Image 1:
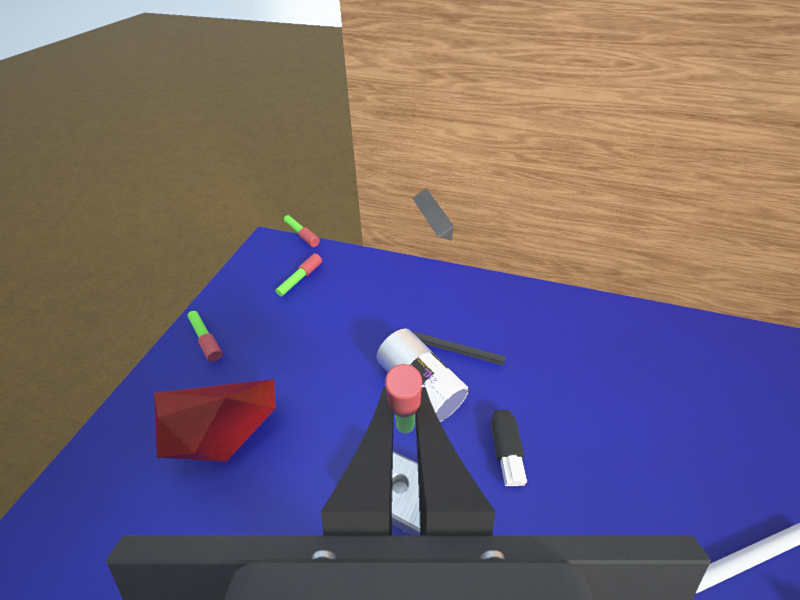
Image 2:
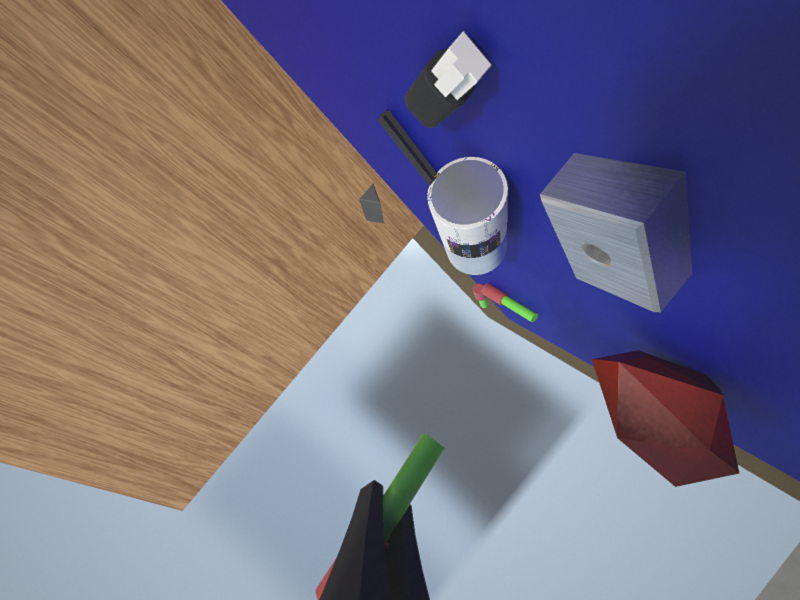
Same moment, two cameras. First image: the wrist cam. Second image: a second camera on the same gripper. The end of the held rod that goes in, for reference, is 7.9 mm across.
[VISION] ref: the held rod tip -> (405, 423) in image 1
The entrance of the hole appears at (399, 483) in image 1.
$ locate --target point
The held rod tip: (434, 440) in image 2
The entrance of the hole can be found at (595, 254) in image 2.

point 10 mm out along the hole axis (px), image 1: (399, 477)
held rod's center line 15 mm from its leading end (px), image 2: (406, 483)
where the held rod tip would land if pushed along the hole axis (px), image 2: (591, 248)
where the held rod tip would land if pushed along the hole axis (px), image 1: (404, 484)
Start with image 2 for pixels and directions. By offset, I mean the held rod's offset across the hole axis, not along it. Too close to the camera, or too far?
Too close.
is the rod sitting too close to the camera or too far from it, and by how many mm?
too close to the camera, 2.0 mm
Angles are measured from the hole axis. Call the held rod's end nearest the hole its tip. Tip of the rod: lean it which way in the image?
Right
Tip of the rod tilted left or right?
Left
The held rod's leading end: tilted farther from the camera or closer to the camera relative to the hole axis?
farther
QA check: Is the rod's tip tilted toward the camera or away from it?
The tip is tilted 9° away from the camera.
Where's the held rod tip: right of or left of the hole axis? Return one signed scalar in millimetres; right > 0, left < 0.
-2.1
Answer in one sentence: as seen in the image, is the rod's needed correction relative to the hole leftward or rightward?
Its needed correction is rightward.
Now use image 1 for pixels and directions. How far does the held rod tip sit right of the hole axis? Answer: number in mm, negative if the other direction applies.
2.9
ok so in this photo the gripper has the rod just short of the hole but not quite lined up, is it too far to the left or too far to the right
too far to the right
